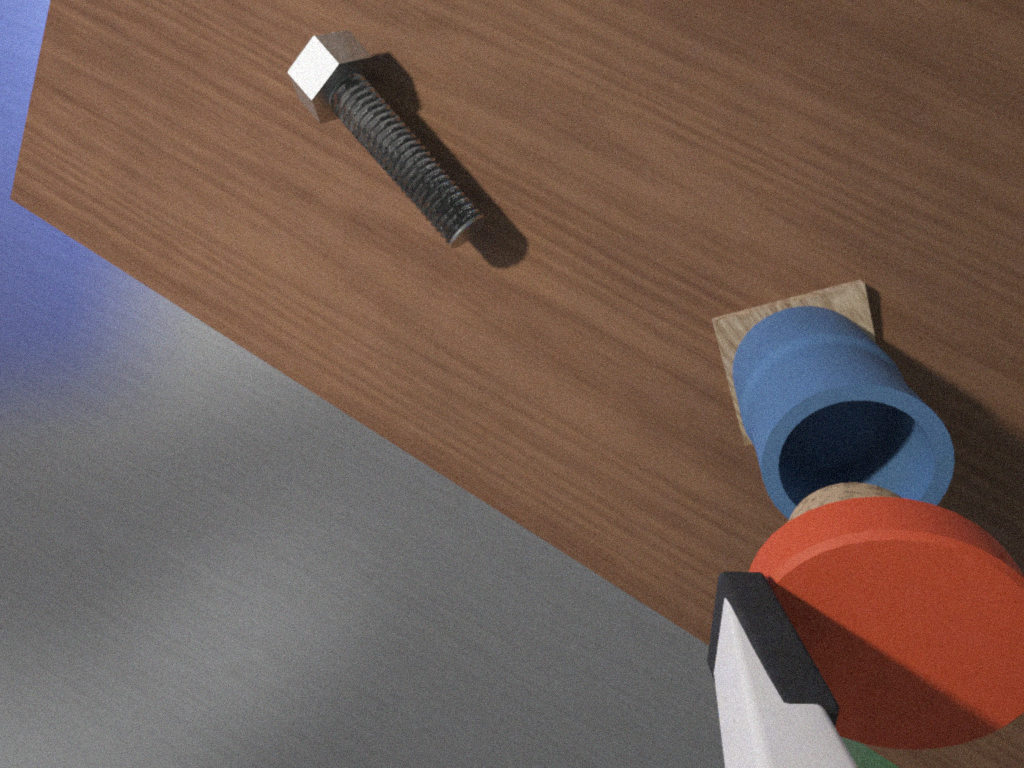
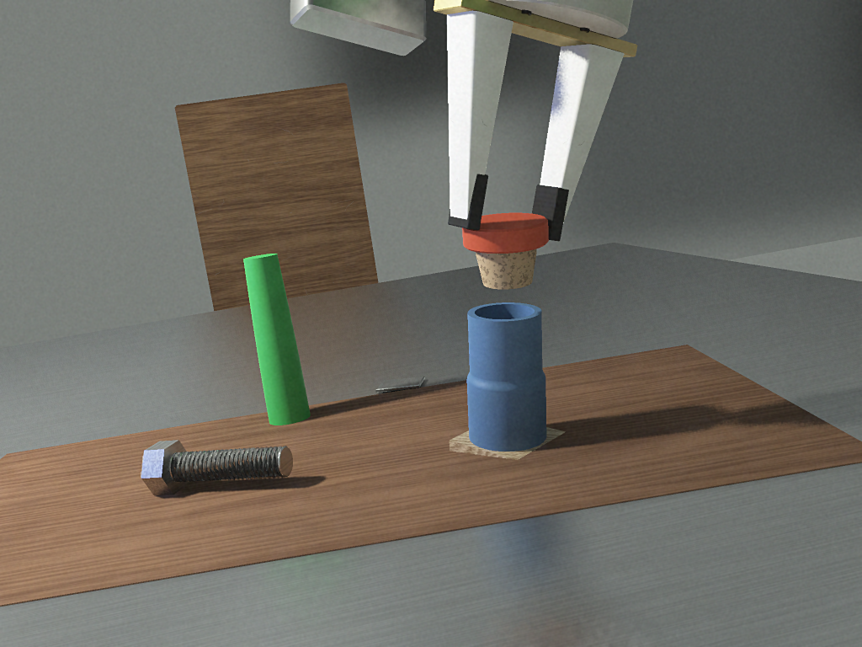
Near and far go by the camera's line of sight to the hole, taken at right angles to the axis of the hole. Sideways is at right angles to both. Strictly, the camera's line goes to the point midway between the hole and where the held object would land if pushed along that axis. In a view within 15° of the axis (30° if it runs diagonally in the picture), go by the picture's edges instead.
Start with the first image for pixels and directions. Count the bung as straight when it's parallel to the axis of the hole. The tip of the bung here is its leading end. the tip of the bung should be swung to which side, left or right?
left
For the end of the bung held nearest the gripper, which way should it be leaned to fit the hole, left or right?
right
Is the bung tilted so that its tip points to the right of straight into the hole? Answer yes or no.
yes
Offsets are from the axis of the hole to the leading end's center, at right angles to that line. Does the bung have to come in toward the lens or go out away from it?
in
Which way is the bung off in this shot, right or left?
It's off to the left.
